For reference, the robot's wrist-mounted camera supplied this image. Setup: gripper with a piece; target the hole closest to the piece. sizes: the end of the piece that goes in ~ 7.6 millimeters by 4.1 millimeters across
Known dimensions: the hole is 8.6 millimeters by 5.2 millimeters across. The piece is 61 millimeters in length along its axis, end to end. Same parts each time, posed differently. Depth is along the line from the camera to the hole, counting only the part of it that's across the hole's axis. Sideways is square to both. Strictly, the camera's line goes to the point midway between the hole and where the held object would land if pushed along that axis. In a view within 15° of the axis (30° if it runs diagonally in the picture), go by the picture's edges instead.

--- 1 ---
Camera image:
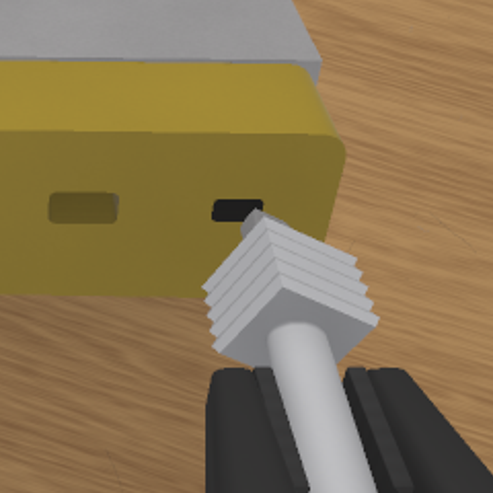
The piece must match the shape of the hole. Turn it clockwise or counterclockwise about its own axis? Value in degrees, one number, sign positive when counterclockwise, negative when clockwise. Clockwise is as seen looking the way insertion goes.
+26
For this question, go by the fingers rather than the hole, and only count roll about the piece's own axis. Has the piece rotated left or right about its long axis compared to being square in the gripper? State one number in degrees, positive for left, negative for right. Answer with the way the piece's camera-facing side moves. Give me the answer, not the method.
-26
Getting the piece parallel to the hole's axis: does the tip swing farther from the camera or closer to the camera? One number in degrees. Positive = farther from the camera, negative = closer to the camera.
-1
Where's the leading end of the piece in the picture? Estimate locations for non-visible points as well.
(264, 221)
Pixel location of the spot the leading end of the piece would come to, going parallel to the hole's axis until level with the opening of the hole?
(250, 179)
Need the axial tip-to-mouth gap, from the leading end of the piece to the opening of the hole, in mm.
10.5

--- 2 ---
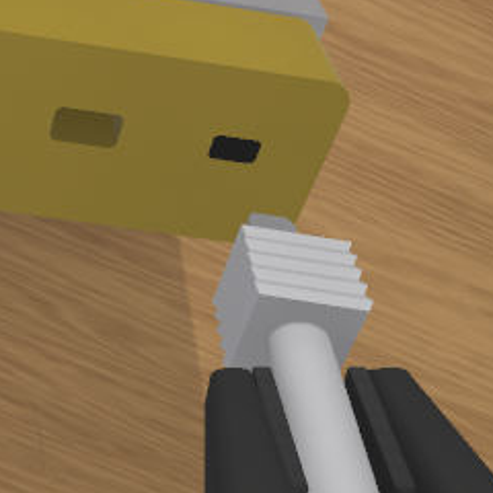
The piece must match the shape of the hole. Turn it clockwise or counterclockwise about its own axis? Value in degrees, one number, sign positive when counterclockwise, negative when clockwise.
-2
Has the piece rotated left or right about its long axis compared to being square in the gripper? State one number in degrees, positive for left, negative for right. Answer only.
-8
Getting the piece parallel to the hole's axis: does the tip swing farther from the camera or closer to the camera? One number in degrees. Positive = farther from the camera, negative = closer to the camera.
-2
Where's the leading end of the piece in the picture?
(266, 222)
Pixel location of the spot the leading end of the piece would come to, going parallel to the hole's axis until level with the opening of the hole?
(242, 152)
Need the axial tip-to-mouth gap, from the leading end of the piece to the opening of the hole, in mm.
18.0

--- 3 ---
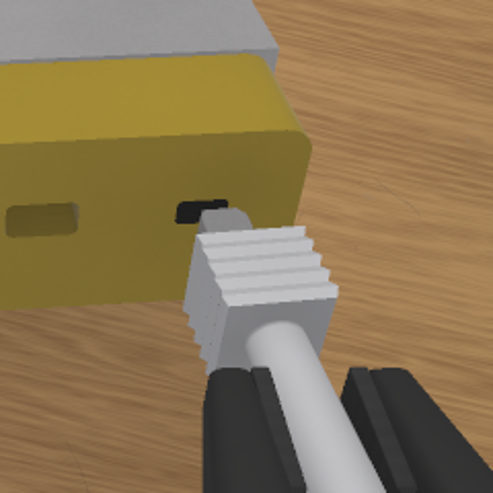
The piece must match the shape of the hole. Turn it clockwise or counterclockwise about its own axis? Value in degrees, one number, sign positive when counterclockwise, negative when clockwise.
0
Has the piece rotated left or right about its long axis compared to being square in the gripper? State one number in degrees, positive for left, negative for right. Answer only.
0
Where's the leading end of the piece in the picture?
(218, 216)
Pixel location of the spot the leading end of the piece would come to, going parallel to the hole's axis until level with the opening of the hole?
(210, 195)
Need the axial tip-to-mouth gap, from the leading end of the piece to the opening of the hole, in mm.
4.9

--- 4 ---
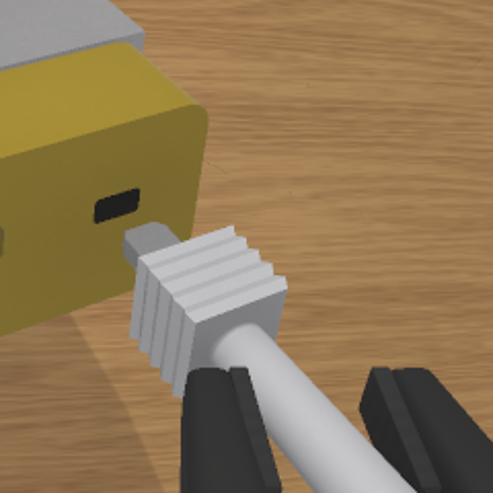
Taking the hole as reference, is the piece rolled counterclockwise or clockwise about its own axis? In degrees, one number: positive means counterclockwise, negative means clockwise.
0
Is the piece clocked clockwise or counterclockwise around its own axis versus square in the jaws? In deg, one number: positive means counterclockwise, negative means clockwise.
0
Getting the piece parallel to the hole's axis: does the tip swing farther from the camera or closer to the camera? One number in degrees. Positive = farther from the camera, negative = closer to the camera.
0
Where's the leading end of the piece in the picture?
(138, 233)
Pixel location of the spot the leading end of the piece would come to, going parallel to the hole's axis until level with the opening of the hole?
(115, 206)
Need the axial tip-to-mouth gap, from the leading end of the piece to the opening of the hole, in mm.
7.0

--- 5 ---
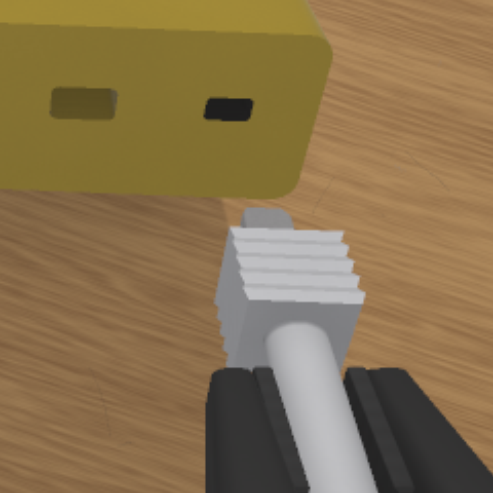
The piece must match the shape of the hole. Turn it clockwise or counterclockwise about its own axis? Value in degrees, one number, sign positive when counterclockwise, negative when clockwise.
-2
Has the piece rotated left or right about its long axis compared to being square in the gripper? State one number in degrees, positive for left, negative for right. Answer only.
0
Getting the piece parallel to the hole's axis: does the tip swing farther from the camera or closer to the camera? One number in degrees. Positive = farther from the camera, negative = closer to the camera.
0
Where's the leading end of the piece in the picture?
(262, 215)
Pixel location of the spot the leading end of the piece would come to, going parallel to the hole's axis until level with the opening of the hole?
(228, 110)
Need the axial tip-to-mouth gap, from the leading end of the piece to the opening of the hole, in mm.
28.2

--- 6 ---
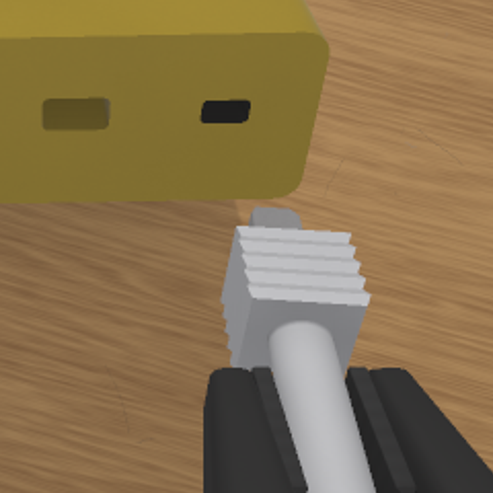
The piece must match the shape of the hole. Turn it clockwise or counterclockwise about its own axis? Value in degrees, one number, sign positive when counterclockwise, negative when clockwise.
+1
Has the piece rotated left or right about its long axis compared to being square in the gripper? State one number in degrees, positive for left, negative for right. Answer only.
0
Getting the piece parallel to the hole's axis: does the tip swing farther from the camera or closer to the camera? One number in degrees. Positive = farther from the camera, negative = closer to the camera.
-2
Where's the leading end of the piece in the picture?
(271, 215)
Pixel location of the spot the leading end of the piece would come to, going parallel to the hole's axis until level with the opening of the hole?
(238, 121)
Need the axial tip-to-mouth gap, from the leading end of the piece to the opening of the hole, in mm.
23.9

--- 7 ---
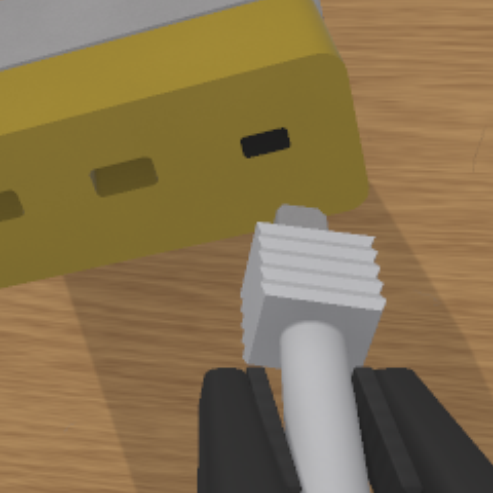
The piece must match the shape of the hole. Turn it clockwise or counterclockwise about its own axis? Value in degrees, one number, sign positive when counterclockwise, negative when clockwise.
+20
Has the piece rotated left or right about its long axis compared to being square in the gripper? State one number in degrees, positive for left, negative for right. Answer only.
0
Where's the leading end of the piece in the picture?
(298, 213)
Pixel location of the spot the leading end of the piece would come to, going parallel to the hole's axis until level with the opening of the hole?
(265, 117)
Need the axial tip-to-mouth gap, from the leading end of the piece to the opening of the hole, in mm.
25.3

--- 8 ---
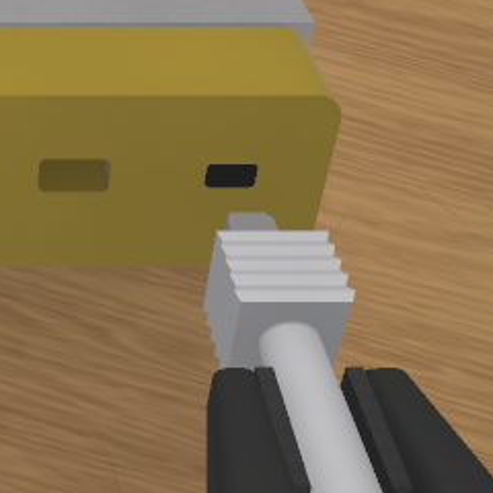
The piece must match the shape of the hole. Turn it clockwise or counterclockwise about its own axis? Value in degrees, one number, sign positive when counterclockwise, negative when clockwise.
0
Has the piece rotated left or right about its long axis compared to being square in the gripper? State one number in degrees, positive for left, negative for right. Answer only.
0
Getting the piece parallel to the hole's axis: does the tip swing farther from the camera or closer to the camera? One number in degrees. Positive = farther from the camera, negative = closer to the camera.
0
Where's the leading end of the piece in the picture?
(246, 219)
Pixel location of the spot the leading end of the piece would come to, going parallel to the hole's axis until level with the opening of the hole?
(231, 175)
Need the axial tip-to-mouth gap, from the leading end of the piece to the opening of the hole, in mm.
11.0
